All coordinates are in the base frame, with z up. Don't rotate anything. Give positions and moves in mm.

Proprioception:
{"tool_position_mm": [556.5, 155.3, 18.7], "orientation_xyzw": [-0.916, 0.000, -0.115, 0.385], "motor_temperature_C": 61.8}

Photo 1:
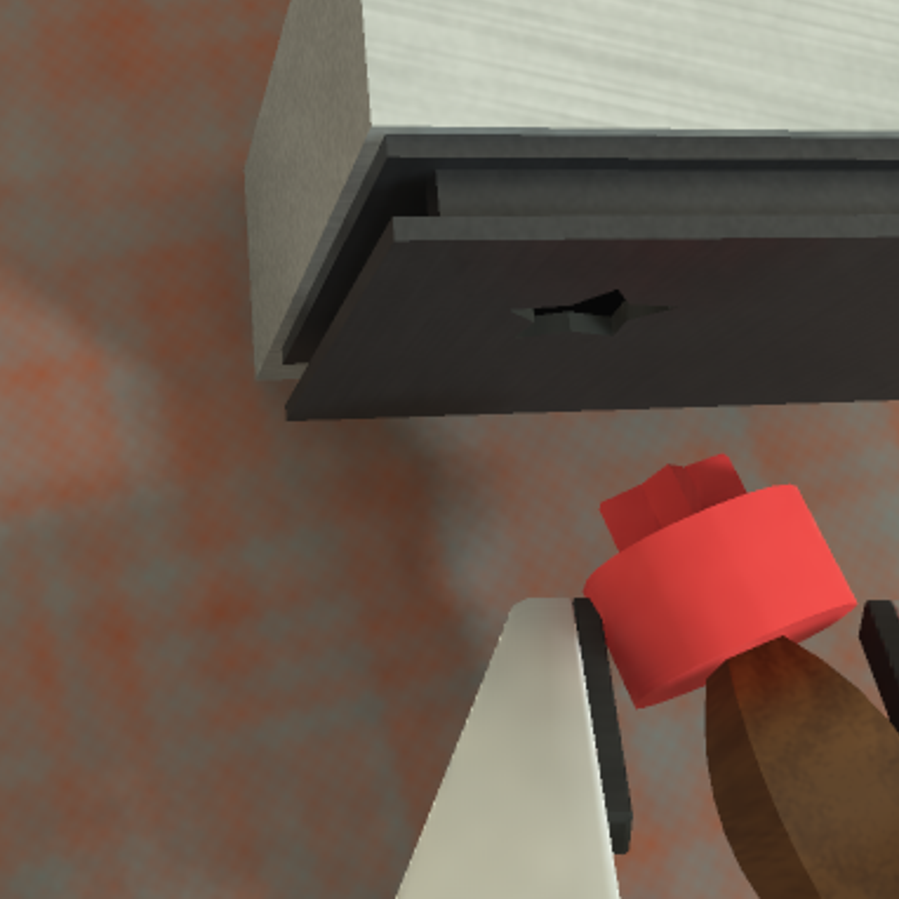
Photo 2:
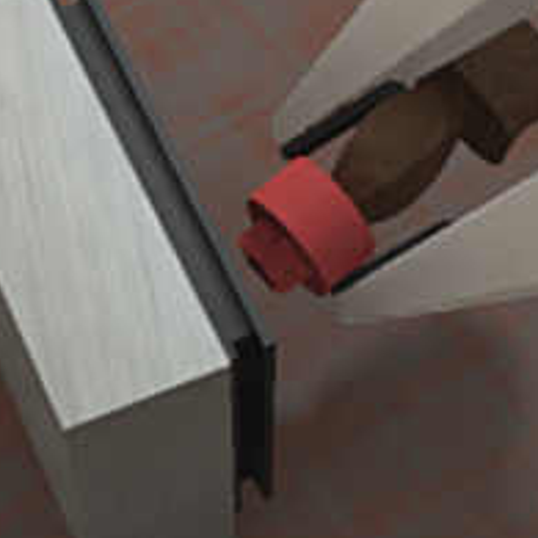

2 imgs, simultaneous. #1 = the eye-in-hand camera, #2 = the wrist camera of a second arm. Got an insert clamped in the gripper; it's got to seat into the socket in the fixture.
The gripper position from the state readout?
[556.5, 155.3, 18.7]
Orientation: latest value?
[-0.916, 0.000, -0.115, 0.385]
